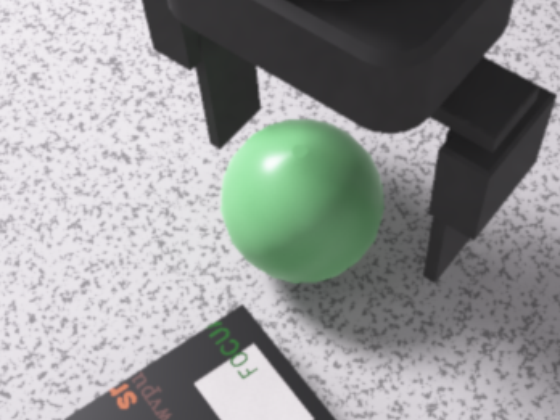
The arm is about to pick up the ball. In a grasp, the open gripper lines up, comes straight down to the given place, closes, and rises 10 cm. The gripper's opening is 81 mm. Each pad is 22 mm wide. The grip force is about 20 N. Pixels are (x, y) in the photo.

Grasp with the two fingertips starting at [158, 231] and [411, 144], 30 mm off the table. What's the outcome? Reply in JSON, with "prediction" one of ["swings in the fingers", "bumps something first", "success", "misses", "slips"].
{"prediction": "success"}
